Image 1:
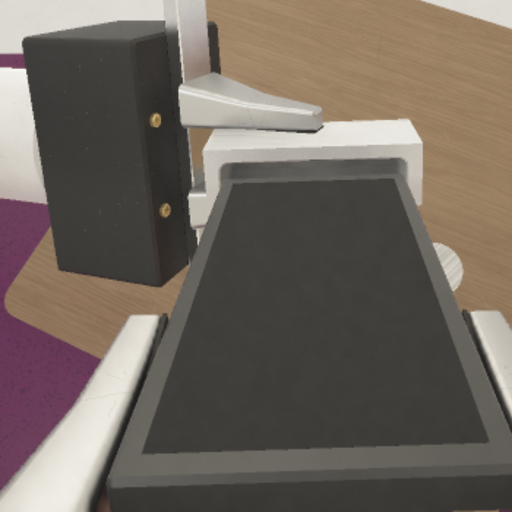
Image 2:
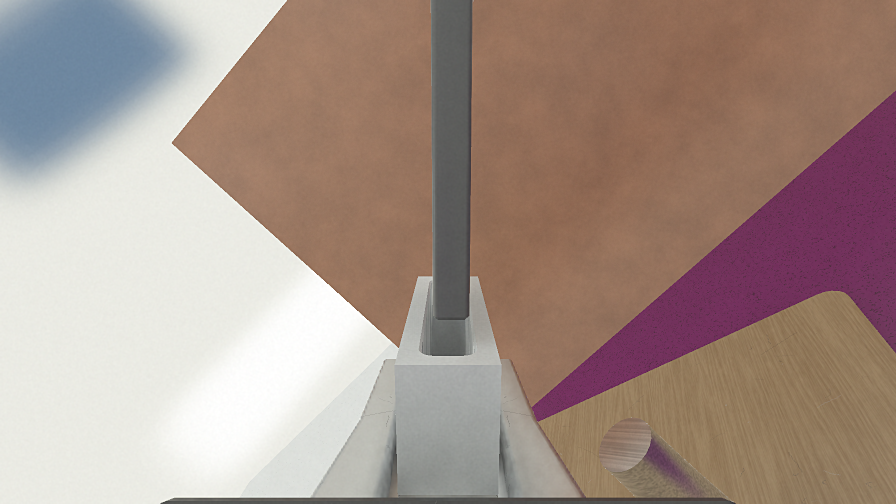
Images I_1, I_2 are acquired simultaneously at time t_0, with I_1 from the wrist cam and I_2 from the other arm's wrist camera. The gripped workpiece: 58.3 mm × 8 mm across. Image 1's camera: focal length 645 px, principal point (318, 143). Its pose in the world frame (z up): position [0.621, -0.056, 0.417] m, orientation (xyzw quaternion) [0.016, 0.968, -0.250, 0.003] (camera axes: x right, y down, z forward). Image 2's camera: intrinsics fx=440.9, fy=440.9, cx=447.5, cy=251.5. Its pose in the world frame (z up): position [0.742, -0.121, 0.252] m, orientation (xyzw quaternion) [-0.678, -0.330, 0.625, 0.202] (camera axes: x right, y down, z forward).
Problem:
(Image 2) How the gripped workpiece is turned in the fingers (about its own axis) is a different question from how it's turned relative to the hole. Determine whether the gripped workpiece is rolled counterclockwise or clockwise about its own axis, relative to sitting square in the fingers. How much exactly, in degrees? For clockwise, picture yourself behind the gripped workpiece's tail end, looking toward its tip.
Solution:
1° counterclockwise

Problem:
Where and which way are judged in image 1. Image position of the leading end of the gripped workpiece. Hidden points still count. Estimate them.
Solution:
(313, 187)

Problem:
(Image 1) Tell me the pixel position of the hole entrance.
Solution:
(313, 178)

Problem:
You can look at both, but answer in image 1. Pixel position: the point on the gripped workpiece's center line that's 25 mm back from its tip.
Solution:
(314, 218)

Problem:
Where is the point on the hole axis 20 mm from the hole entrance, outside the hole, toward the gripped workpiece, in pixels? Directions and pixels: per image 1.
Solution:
(314, 200)

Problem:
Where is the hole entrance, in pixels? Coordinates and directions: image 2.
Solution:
(448, 308)

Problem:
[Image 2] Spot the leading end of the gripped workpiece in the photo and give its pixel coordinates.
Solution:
(450, 285)

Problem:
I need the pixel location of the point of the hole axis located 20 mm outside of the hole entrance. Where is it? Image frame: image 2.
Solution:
(448, 238)

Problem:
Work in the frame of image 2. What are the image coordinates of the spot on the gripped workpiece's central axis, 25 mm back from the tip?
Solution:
(450, 195)

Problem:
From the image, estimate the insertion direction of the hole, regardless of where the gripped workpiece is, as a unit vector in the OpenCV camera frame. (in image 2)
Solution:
[0.00, 0.98, 0.20]

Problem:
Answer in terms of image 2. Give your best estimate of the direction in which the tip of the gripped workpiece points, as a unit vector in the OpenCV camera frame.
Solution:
[0.00, 0.98, 0.20]

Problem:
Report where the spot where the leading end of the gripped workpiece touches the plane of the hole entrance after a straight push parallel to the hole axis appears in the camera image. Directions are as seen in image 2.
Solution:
(450, 308)

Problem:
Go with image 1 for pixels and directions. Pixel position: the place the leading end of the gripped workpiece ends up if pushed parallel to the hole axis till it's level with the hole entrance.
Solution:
(313, 180)

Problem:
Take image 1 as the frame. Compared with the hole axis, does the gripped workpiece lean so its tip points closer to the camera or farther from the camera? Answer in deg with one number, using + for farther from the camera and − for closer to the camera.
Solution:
0
